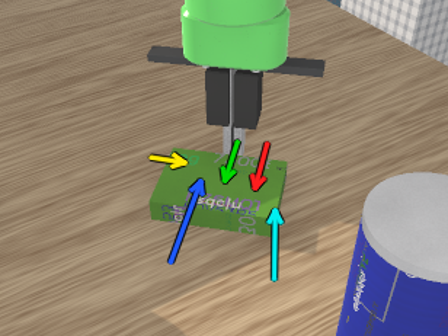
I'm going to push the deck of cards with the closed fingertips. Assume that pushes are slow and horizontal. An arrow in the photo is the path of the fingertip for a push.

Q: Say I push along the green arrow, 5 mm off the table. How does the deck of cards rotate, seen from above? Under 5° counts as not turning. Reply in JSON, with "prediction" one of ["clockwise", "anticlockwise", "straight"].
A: {"prediction": "straight"}
